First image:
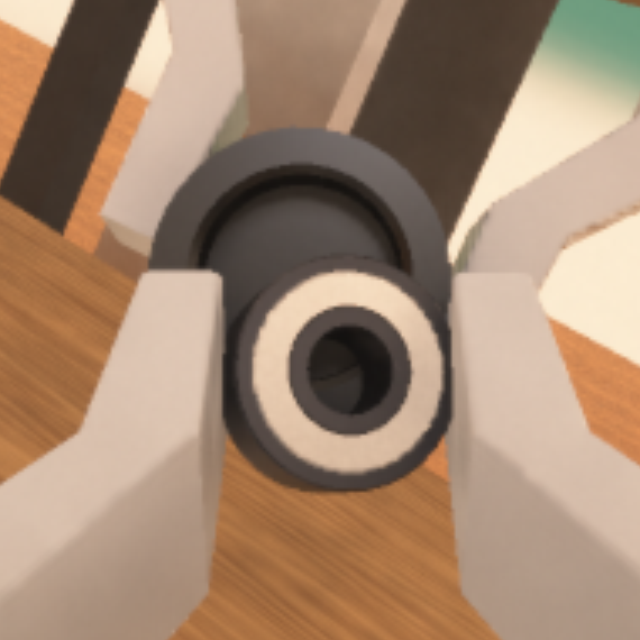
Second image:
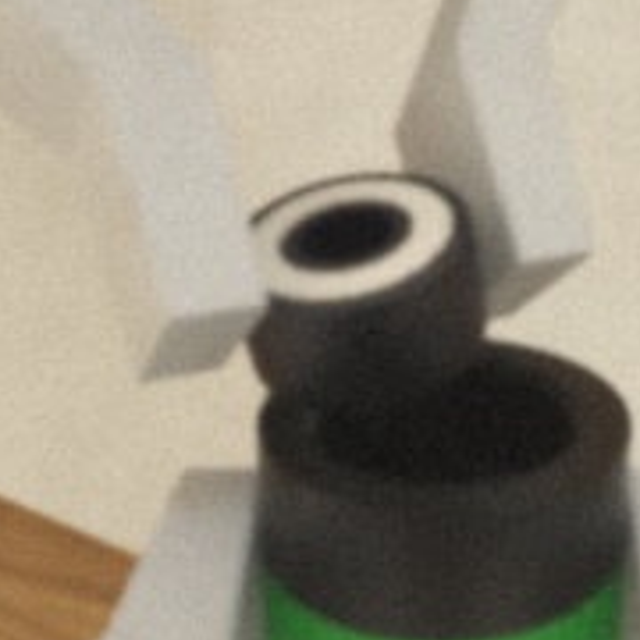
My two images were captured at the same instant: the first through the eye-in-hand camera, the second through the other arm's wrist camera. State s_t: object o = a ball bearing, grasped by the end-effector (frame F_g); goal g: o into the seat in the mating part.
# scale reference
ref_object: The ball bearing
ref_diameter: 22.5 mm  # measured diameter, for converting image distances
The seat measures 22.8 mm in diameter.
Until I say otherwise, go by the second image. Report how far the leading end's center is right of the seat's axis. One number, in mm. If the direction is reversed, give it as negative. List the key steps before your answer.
Leading end at (370, 332), seat at (445, 412)
Gap along the axis ≈ 3.8 mm
Pushed straight in, it lands at (370, 369)
Its miss has a component of 74.3 px left
Scale that way ≈ 10.94 px/mm
Offset = 74.3 / 10.94 = 6.8 mm
Answer: -6.8

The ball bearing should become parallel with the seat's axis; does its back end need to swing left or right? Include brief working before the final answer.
Leading end at (370, 332)
10 mm back along its center line: (348, 244)
If it were straight, that would be at (368, 232)
The difference has a component of 19.1 px left
At about 11.14 px/mm, that's 19.1 / 11.14 = 1.7 mm
Its back end leans asin(1.7 / 10) = 10° that way, so its leading end points right
Answer: right

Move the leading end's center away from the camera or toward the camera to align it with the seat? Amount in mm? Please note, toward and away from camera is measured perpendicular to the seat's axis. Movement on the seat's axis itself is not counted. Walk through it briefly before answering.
Leading end at (370, 332), seat at (445, 412)
Gap along the axis ≈ 3.8 mm
Pushed straight in, it lands at (370, 369)
Its miss has a component of 44.4 px away from the camera
Scale that way ≈ 4.95 px/mm
Offset = 44.4 / 4.95 = 9.0 mm
Answer: 9.0 mm toward

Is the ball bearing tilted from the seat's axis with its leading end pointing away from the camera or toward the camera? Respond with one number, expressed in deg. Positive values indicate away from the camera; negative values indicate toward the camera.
+12
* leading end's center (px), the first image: (323, 380)
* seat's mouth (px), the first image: (299, 276)
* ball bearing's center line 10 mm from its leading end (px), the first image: (347, 370)
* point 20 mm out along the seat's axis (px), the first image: (295, 265)
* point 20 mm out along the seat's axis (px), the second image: (446, 198)
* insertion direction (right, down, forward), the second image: [-0.02, 0.94, 0.35]
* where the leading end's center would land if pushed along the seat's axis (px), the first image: (323, 379)
